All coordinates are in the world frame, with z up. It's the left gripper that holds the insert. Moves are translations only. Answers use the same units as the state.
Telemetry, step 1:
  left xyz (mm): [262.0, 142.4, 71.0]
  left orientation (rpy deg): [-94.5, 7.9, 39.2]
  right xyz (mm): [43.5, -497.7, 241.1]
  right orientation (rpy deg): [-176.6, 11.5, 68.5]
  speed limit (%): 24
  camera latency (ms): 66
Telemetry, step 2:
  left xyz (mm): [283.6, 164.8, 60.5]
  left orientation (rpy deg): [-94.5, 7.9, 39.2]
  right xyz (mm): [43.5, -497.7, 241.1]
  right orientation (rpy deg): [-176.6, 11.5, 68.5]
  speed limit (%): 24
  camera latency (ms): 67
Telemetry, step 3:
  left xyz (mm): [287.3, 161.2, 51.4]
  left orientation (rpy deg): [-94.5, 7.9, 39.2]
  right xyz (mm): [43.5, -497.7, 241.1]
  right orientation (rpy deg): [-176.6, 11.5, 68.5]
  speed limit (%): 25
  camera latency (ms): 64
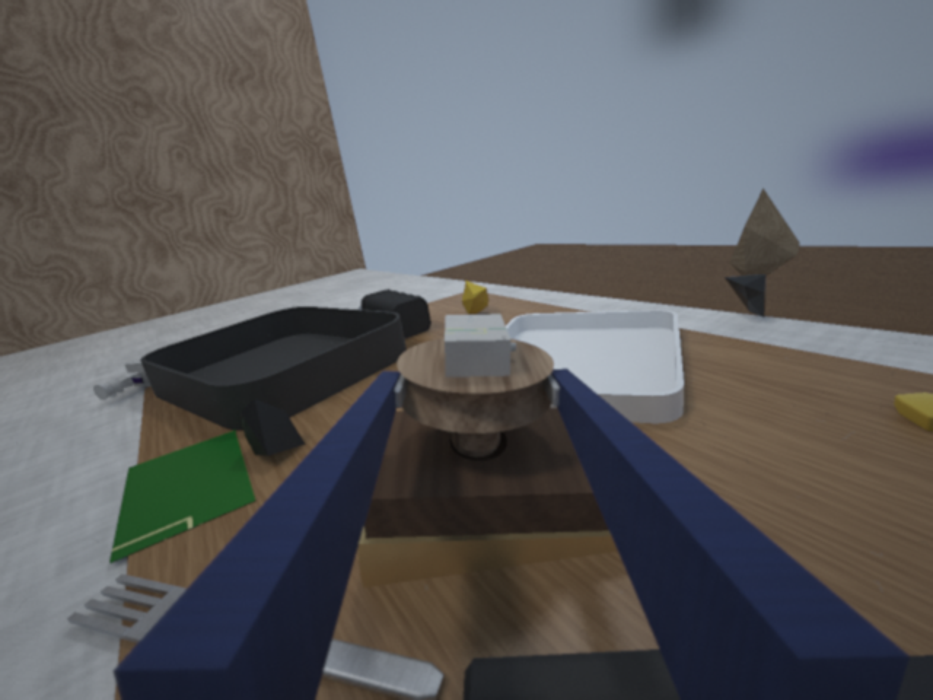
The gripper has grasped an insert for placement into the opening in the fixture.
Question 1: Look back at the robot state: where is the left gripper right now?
[287.3, 161.2, 51.4]

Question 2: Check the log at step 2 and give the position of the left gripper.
[283.6, 164.8, 60.5]
